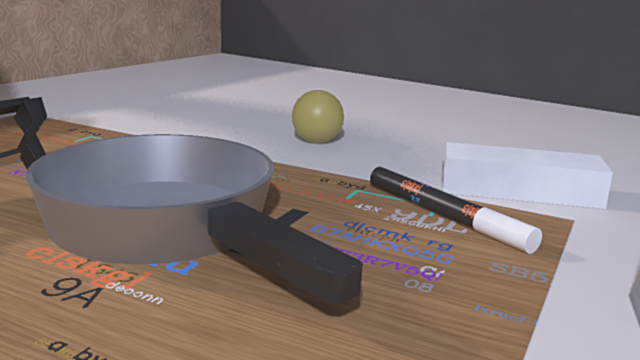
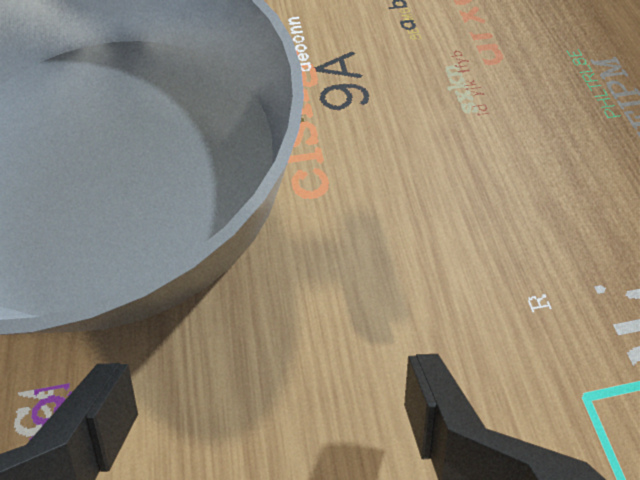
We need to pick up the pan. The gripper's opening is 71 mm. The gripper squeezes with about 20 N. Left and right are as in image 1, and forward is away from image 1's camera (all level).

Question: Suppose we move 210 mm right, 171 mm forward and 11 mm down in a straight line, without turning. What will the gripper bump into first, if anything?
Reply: The pan
